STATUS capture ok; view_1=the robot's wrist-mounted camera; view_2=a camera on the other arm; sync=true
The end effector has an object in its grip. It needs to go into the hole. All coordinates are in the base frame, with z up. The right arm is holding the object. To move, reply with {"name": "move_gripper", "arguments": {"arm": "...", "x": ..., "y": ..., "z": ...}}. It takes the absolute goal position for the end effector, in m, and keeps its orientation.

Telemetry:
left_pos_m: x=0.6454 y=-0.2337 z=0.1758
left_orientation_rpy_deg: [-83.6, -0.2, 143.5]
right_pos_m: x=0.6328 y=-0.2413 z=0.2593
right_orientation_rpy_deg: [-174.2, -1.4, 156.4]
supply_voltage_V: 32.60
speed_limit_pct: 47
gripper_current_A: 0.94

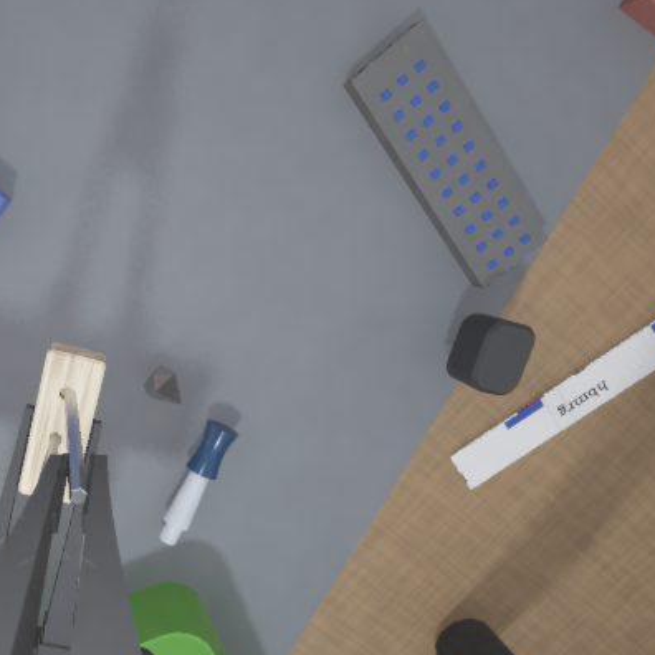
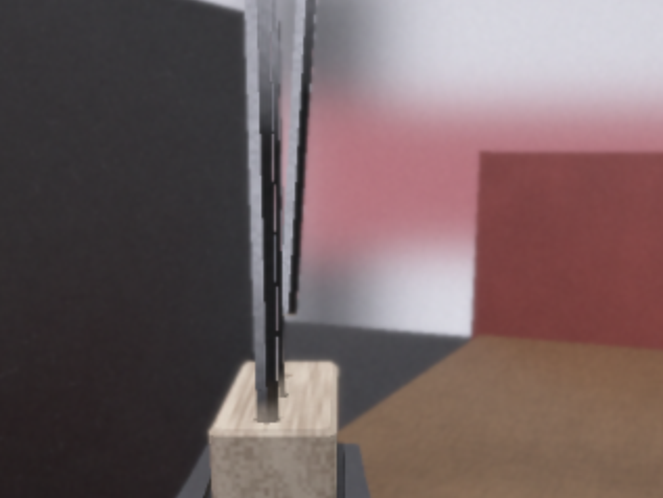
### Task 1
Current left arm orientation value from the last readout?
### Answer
[-83.6, -0.2, 143.5]
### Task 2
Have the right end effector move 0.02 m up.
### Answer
{"name": "move_gripper", "arguments": {"arm": "right", "x": 0.6328, "y": -0.2413, "z": 0.2793}}
